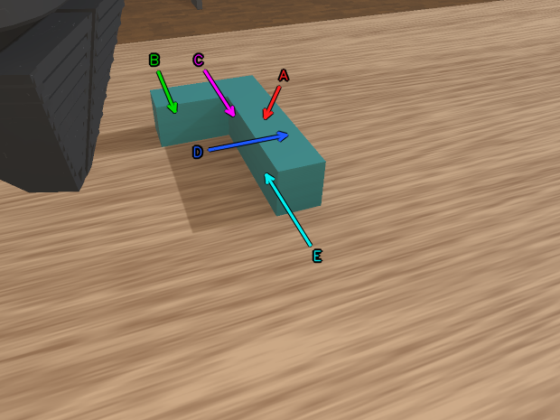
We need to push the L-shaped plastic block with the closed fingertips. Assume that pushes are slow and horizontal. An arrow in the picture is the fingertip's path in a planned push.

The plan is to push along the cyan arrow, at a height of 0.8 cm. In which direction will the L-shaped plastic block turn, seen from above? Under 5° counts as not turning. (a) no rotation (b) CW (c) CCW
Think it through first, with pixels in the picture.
The push goes from (310, 245) to (266, 174).
In the picture, it goes mostly up.
The center of mass is at (240, 128). Projected to the push's height, it's at (240, 133).
The push's line passes through the center of mass.
Pushing up, through the center of mass, slides it with almost no turn.
Answer: a
